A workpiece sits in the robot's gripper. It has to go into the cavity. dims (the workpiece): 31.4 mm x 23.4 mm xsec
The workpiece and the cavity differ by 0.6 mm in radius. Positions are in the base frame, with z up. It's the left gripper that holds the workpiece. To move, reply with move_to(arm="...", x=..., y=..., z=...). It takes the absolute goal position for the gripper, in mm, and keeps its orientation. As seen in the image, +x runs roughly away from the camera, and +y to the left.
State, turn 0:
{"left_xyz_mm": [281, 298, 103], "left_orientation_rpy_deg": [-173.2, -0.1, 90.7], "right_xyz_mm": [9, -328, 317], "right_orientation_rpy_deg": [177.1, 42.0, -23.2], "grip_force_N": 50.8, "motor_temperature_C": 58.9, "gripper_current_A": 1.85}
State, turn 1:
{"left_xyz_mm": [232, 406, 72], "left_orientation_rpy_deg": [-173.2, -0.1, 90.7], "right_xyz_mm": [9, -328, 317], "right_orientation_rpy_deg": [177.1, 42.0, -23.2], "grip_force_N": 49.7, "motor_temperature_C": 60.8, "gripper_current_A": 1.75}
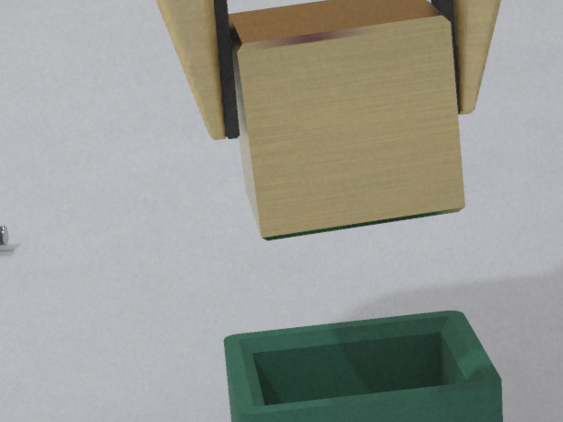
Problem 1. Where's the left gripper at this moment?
[232, 406, 72]

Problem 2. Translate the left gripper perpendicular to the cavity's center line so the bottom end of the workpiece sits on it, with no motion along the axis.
move_to(arm="left", x=233, y=407, z=72)

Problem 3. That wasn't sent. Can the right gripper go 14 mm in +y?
move_to(arm="right", x=9, y=-314, z=317)
